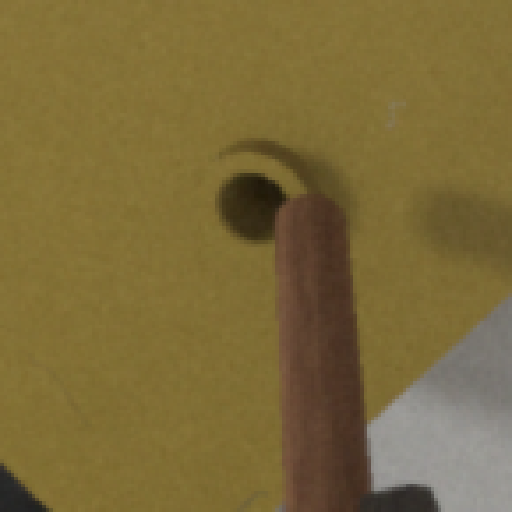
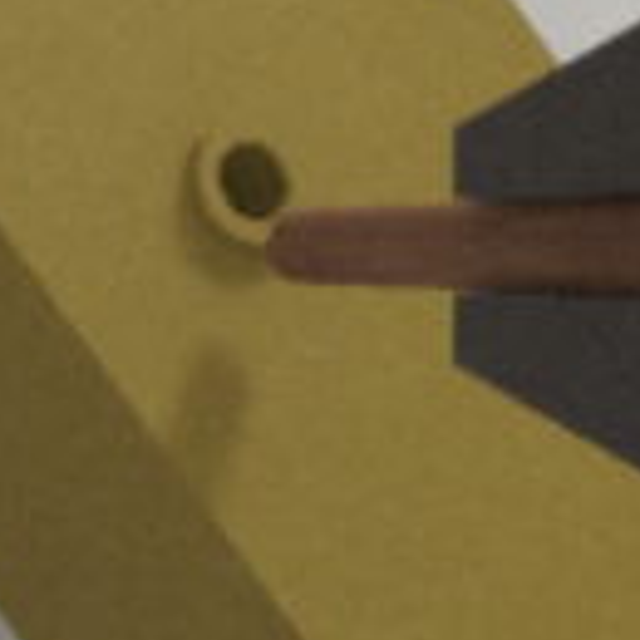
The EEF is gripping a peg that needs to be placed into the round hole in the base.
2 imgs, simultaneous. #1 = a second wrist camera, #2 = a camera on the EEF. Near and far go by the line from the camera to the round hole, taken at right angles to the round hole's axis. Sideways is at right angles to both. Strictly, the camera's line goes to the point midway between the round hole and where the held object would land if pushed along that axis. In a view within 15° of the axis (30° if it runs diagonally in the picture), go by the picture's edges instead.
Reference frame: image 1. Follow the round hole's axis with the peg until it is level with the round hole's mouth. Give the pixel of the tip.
(325, 196)
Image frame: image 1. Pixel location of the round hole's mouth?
(254, 209)
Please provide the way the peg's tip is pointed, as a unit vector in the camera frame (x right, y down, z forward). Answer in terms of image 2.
[-0.25, 0.00, 0.97]
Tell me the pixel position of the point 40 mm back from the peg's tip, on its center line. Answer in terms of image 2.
(616, 246)
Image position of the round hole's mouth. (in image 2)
(255, 181)
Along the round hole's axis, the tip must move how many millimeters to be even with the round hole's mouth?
3.7 mm
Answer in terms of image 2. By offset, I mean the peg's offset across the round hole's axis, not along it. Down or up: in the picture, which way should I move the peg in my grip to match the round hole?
up
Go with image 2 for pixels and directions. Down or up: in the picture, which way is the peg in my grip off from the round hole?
down
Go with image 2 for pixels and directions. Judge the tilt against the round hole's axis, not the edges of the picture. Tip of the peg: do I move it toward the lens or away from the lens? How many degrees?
Toward the lens, 17.2°
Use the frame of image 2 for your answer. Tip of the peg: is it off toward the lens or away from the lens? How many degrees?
Away from the lens, 17.2°
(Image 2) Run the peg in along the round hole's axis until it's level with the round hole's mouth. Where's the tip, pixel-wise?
(269, 261)
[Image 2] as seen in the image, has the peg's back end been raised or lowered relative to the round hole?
it's been lowered.
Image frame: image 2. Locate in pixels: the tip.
(300, 246)
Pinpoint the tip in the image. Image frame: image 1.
(310, 222)
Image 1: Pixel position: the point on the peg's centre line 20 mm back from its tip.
(325, 435)
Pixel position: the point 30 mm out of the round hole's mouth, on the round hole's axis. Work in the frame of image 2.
(542, 19)
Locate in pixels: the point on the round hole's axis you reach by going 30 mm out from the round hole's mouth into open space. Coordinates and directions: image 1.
(84, 467)
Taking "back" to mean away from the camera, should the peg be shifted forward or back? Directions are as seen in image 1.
back
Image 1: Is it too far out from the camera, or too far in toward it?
Too far in toward the camera, 4.0 mm.
